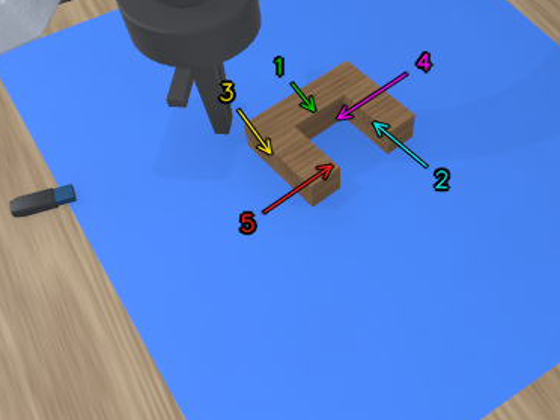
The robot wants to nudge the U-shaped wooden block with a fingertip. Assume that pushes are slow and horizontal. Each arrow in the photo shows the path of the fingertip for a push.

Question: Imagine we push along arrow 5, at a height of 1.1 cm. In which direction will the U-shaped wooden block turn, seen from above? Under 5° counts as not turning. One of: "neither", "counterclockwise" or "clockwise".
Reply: counterclockwise
